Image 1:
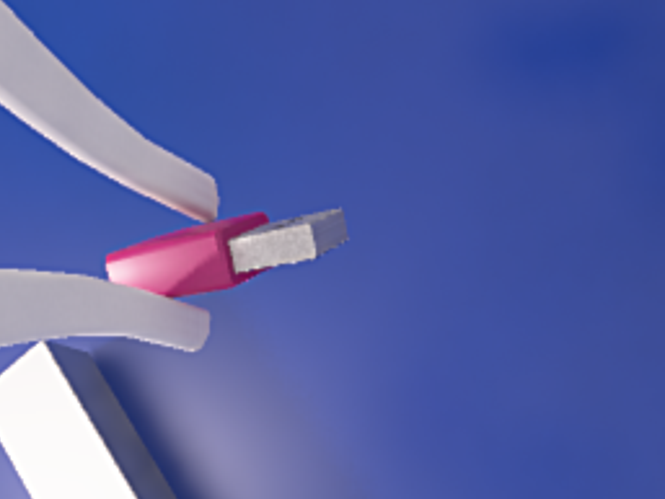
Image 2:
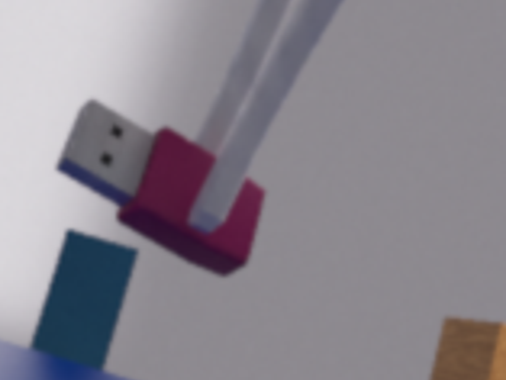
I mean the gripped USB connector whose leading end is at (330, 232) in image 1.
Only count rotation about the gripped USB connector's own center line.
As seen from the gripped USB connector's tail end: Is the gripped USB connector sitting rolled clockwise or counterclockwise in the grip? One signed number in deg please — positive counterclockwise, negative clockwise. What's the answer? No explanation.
-25
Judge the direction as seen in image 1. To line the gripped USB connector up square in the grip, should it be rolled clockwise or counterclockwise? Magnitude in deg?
25° clockwise
